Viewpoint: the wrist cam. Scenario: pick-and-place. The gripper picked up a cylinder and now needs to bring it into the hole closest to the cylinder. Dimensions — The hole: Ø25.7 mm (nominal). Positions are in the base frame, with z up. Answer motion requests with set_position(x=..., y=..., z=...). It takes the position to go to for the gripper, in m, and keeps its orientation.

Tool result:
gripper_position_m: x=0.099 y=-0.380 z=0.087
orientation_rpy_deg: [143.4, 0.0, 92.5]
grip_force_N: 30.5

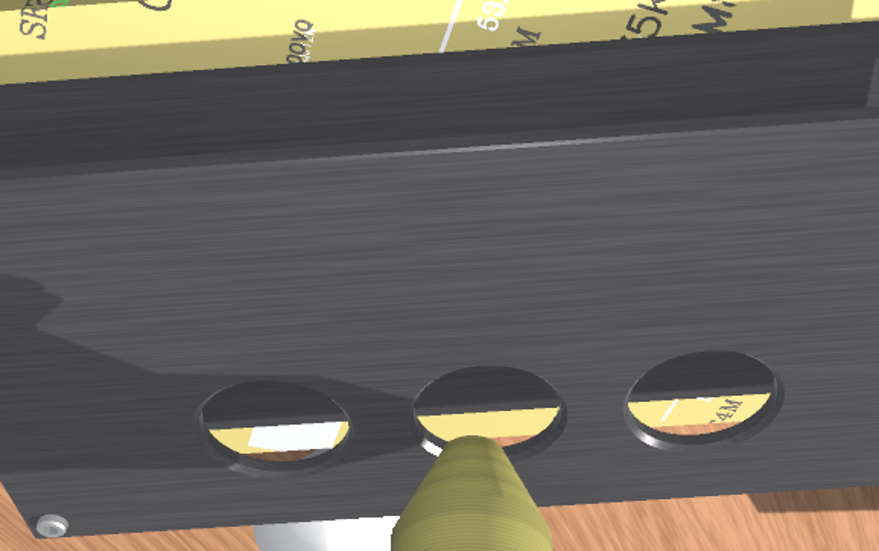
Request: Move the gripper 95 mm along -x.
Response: set_position(x=0.004, y=-0.380, z=0.087)
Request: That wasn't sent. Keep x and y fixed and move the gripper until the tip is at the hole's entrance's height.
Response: set_position(x=0.099, y=-0.380, z=0.081)
